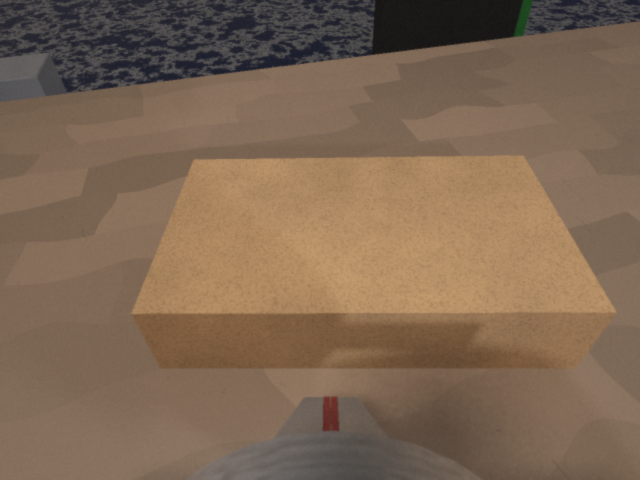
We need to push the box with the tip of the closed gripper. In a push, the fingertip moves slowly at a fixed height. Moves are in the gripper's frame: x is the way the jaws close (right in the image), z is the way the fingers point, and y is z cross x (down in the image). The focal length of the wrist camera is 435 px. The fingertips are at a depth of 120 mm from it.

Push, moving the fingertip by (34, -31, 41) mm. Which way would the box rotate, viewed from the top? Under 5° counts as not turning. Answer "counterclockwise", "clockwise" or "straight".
counterclockwise

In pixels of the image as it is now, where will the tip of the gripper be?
(422, 266)

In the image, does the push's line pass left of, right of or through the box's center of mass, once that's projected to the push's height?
Right of it

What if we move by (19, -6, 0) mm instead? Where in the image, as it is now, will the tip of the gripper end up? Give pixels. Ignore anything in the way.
(399, 383)

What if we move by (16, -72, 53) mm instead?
(369, 155)

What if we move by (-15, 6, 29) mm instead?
(285, 381)

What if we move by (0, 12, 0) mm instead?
(331, 448)
